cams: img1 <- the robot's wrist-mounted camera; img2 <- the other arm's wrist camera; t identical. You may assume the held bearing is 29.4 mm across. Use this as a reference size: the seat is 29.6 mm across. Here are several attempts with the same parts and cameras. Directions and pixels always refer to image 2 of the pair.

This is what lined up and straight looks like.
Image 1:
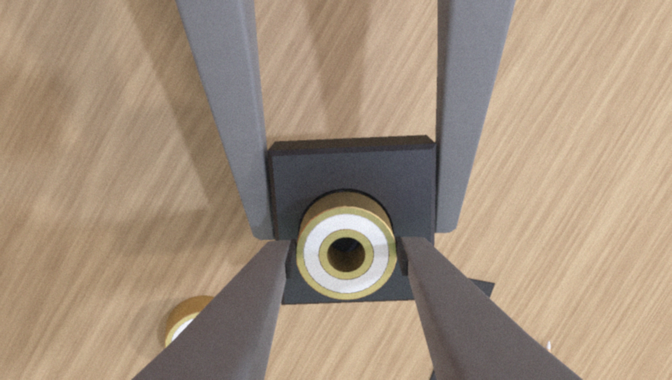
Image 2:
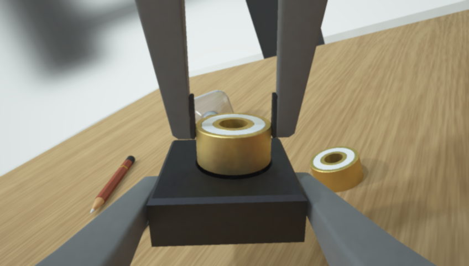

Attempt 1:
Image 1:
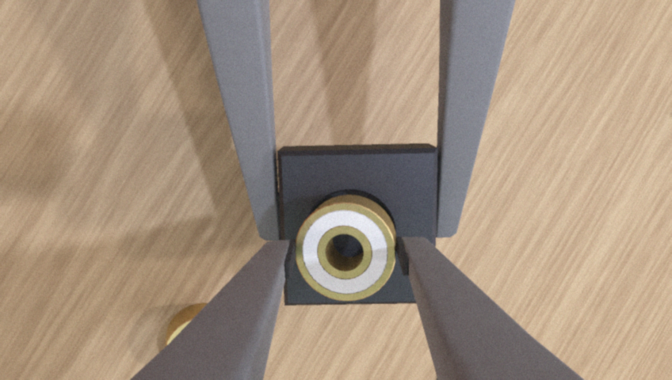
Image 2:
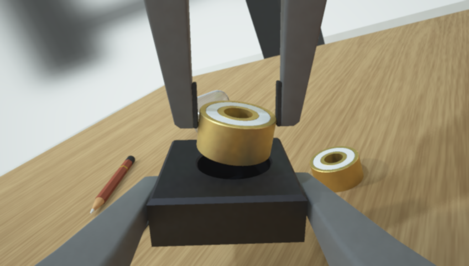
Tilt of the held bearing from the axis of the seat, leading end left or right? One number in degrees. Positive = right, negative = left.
-8

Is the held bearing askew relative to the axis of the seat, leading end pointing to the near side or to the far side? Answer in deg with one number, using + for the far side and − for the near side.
+3

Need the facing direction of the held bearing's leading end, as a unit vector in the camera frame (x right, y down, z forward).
[-0.12, 0.91, 0.40]
